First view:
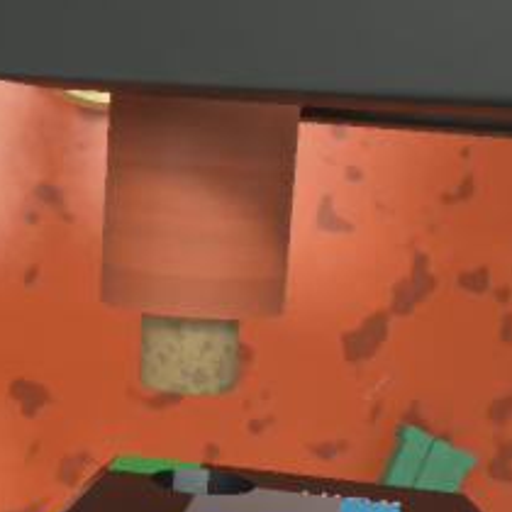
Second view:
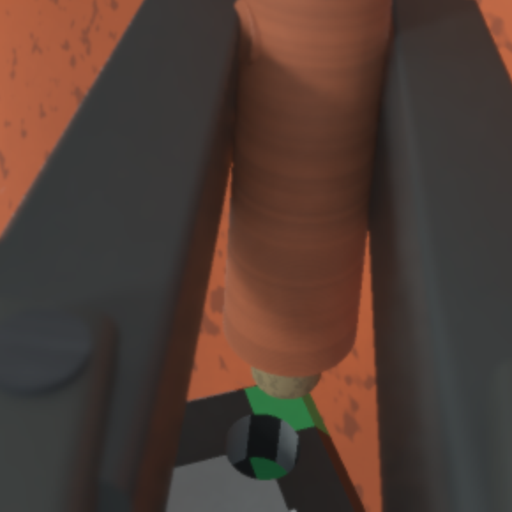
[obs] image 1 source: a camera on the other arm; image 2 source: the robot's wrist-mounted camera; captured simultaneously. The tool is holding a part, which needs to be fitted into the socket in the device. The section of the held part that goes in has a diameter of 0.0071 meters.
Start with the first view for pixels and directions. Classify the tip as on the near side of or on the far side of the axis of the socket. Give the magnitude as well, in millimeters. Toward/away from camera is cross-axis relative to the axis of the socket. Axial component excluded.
3 mm to the far side

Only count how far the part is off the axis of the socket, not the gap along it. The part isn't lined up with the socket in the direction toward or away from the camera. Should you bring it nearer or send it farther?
Nearer

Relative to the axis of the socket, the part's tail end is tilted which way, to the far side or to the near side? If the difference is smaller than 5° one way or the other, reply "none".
none

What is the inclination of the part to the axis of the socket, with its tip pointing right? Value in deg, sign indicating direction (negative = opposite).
+1

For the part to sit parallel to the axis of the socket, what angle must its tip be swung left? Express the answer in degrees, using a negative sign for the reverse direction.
+1
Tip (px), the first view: (186, 384)
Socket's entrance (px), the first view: (202, 481)
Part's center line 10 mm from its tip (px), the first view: (195, 247)
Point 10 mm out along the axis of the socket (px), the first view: (215, 343)
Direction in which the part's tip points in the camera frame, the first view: [-0.07, 0.97, 0.23]
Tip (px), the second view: (286, 372)
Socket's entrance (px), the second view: (262, 445)
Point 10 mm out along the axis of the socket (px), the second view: (272, 365)
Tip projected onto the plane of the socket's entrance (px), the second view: (279, 422)
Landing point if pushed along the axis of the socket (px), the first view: (178, 470)

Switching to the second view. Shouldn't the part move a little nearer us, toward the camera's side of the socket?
Yes

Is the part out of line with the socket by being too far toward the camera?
No
